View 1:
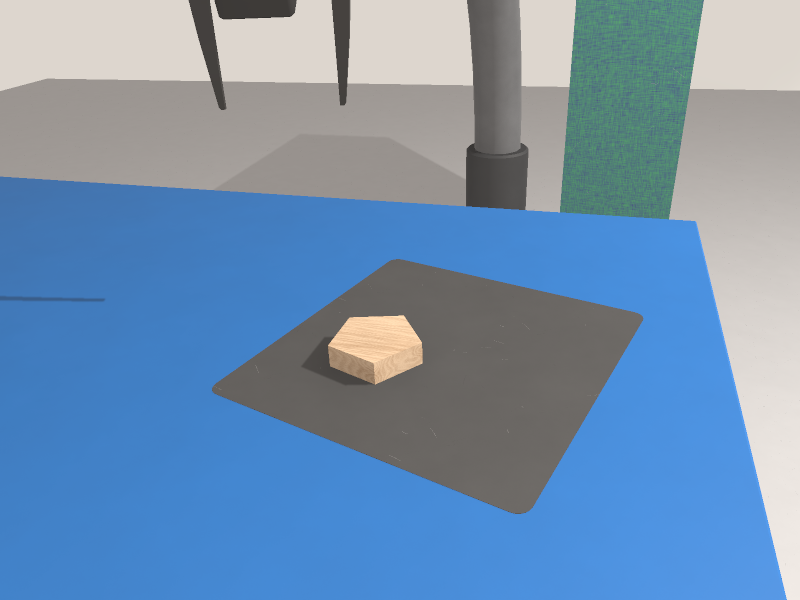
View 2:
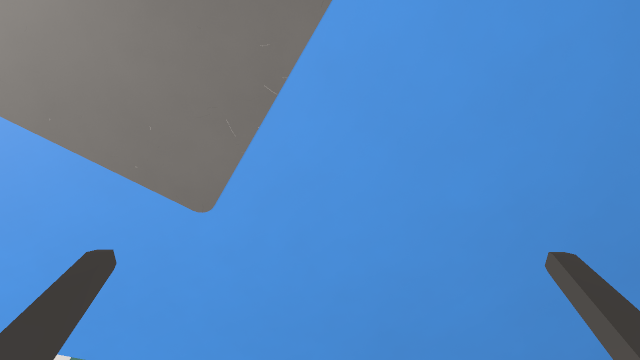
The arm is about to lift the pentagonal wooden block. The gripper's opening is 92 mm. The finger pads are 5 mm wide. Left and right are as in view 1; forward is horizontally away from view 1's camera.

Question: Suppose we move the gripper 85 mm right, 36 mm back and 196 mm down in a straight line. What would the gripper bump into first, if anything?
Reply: The table
